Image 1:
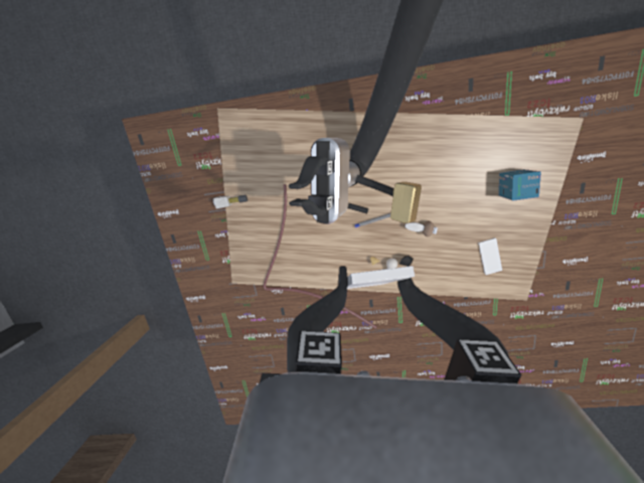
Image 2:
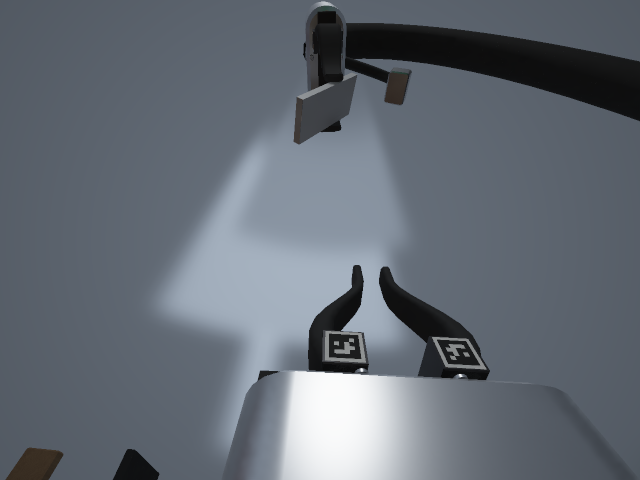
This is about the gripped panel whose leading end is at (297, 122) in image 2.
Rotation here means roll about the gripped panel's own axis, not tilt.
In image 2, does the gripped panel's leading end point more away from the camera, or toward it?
toward
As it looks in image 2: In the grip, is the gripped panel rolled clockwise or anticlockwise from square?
clockwise
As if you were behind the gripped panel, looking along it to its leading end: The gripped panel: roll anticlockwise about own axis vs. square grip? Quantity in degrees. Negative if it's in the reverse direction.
10.0
